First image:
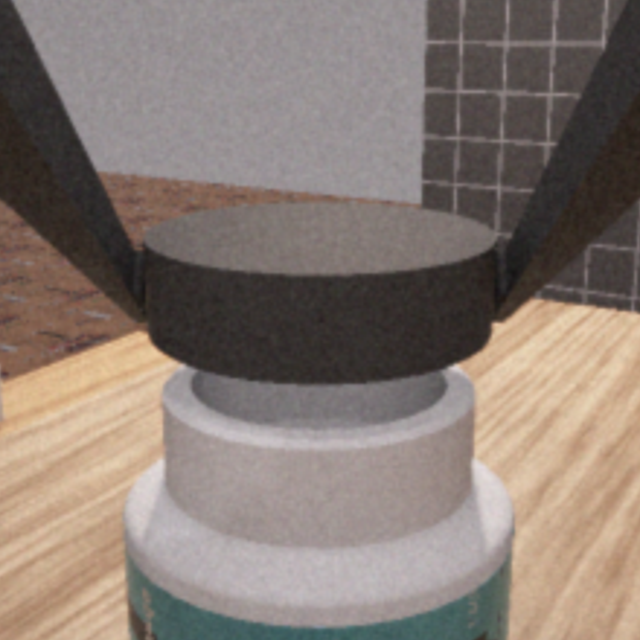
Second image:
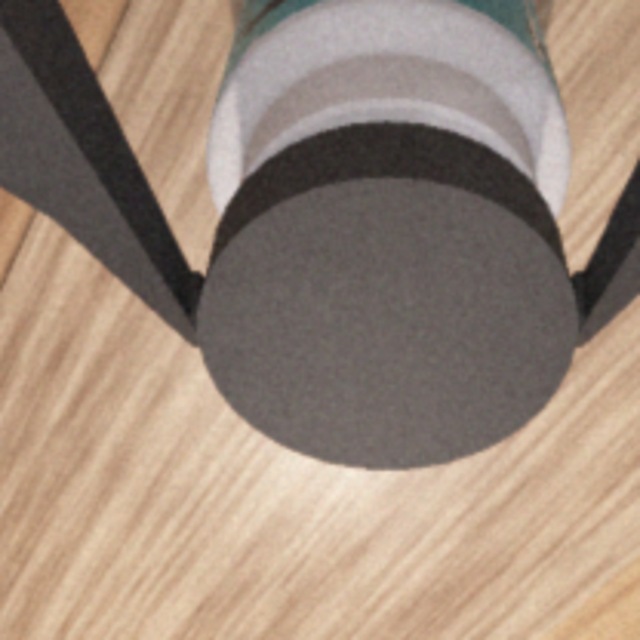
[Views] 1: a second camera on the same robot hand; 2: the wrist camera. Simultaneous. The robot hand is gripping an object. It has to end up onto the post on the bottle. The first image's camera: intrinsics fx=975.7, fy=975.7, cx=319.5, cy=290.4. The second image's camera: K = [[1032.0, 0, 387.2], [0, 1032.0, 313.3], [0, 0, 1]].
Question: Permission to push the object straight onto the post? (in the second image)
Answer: Yes. It's lined up and straight, so slide it straight on.
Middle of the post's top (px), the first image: (318, 379)
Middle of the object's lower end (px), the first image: (319, 325)
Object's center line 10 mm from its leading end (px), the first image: (319, 269)
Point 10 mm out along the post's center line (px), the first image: (318, 325)
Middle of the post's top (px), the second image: (388, 242)
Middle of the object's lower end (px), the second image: (387, 277)
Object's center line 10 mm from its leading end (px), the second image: (387, 314)
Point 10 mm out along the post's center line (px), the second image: (388, 277)
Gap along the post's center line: 10 mm
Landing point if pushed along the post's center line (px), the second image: (387, 243)
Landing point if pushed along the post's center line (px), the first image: (319, 378)

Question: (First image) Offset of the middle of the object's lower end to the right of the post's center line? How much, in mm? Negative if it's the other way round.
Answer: 0
